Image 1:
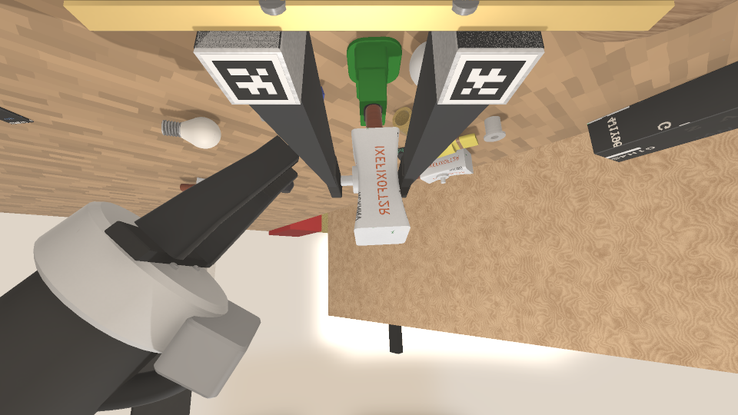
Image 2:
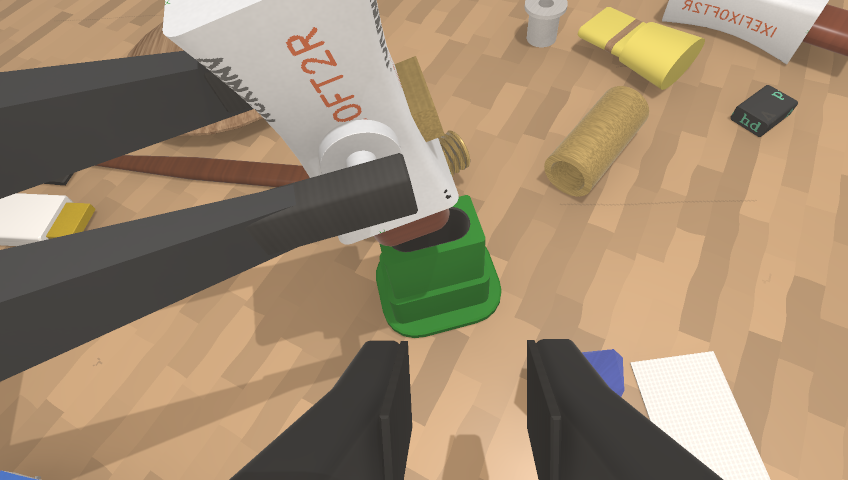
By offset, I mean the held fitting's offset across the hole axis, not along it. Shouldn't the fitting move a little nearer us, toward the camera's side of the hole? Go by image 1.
No

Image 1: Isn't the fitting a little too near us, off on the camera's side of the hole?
Yes

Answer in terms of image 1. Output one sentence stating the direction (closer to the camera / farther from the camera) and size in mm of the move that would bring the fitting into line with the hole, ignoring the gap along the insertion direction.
Move it 4.4 mm farther from the camera.

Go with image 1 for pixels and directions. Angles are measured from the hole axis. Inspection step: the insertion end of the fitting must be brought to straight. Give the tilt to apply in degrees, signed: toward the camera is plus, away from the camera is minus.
11°

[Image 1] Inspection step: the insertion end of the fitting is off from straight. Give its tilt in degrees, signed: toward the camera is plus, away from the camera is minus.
-11°
